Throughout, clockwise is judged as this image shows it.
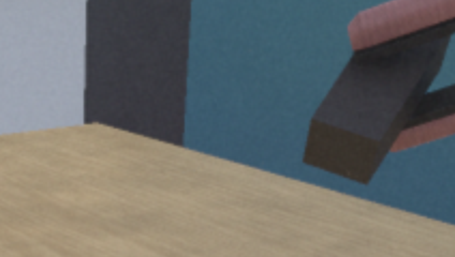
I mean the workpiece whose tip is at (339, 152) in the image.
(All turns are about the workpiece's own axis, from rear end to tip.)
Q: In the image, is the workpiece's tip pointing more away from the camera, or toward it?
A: Toward
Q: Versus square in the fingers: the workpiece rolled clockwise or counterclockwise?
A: Clockwise
